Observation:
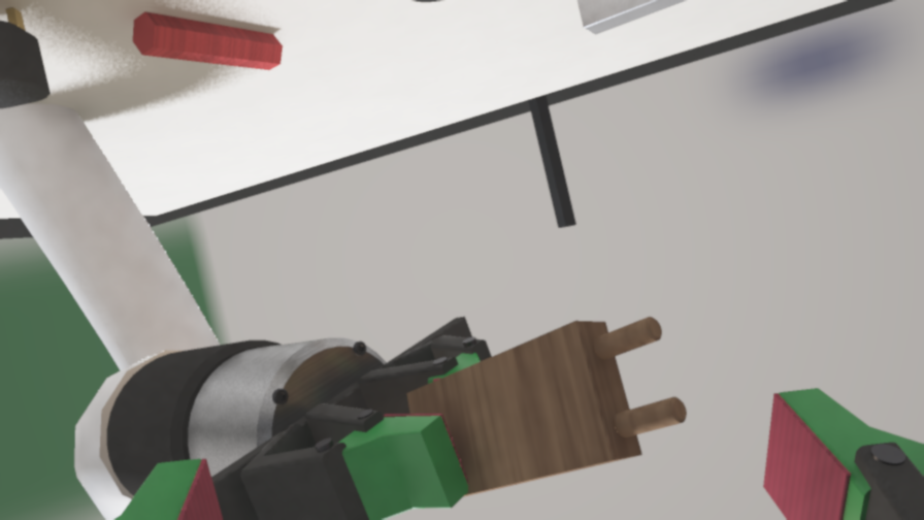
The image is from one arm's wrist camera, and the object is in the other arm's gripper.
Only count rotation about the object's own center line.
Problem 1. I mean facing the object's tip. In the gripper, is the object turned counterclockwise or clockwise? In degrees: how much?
Clockwise, 26°
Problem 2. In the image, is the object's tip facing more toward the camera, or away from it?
Toward
